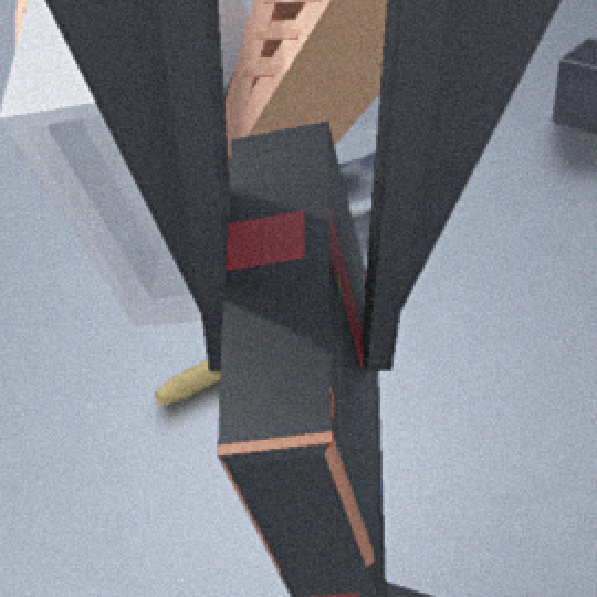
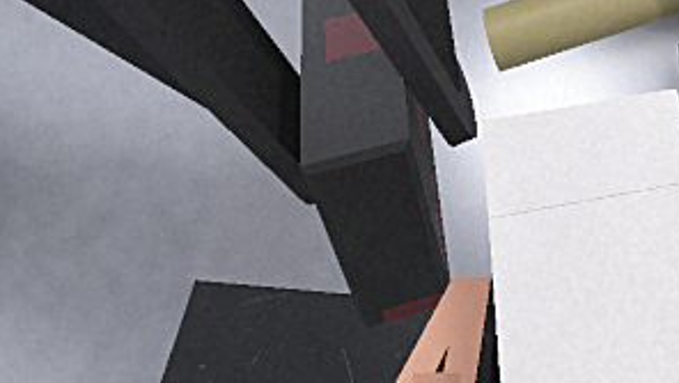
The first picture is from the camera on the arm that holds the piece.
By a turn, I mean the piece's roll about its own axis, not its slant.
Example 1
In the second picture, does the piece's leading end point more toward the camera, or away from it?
Toward
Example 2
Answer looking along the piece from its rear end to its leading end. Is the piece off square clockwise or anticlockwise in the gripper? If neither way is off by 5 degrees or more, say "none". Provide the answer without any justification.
Anticlockwise
